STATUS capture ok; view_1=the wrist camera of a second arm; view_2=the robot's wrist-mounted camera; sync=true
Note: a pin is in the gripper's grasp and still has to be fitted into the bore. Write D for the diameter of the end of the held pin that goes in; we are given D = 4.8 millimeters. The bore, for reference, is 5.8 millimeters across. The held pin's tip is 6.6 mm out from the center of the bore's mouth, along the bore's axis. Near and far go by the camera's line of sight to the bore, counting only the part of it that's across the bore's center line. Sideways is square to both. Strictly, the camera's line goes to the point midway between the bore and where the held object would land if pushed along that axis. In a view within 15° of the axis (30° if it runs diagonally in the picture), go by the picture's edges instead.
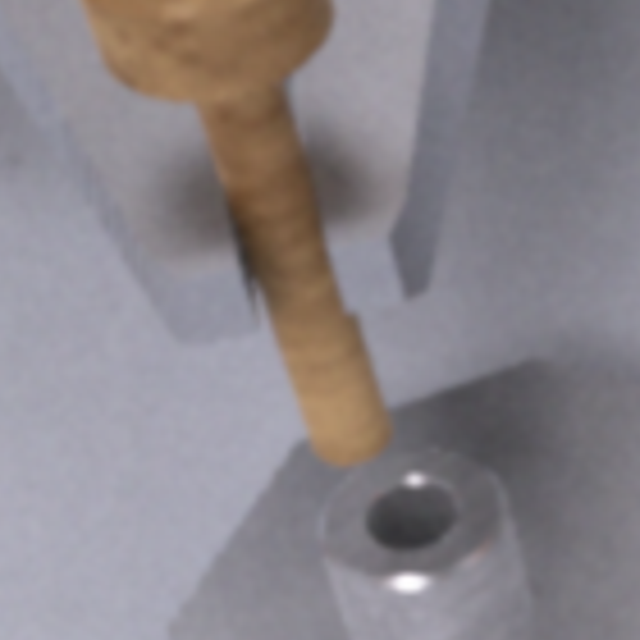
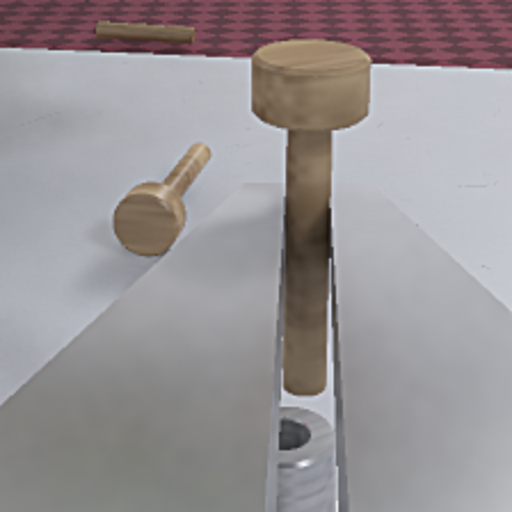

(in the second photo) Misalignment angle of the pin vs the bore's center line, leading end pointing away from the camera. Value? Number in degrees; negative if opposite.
0

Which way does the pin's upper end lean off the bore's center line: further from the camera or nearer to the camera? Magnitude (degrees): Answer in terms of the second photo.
0 deg

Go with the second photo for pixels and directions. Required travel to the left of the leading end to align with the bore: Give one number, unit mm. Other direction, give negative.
+2.2

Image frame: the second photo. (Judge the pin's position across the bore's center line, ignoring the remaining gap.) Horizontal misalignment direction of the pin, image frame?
right

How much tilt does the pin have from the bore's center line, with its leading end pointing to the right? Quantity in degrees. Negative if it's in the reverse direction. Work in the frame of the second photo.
-1

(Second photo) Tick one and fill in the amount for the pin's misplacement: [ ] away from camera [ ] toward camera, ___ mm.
Toward camera, 1.1 mm

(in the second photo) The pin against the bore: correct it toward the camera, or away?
away
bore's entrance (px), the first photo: x=412, y=513
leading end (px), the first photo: x=352, y=436
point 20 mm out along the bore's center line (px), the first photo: x=346, y=278
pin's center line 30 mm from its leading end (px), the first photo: x=224, y=47
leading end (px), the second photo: x=304, y=384
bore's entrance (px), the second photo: x=284, y=433
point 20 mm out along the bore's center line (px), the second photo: x=283, y=266
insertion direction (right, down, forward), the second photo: [0.00, 0.98, 0.21]
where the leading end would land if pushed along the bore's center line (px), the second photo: x=304, y=439
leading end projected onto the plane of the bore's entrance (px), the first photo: x=374, y=510
